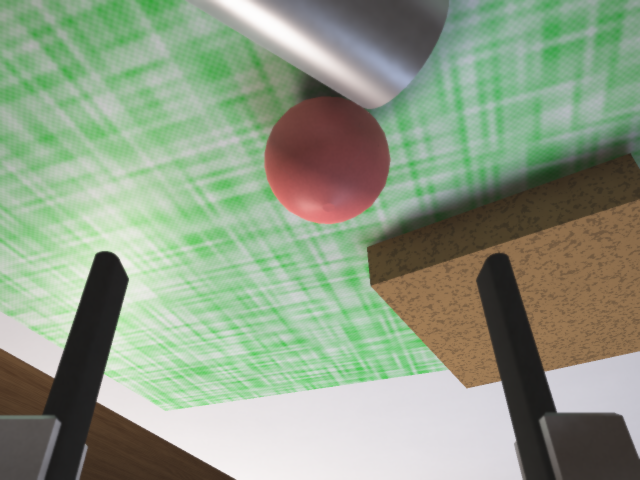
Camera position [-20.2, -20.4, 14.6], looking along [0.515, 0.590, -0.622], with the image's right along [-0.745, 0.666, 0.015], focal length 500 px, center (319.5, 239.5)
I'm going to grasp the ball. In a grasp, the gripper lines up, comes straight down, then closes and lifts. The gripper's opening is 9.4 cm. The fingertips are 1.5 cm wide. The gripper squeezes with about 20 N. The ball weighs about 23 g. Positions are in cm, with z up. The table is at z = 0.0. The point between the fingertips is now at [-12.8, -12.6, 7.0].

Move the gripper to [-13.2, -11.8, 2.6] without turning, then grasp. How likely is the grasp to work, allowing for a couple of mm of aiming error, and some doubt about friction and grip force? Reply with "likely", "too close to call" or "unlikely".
too close to call

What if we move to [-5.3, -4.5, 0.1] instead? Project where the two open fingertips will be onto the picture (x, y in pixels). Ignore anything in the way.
[216, 282] and [395, 283]

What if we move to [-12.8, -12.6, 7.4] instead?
[121, 279] and [483, 280]

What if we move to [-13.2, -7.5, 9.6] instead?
[270, 411] and [594, 409]

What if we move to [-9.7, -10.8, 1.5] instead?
[155, 201] and [399, 203]

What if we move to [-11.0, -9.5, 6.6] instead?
[181, 319] and [471, 319]

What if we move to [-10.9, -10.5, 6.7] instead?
[152, 313] and [453, 313]

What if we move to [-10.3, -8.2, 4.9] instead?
[209, 297] and [464, 298]

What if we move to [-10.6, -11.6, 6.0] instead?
[122, 284] and [425, 284]
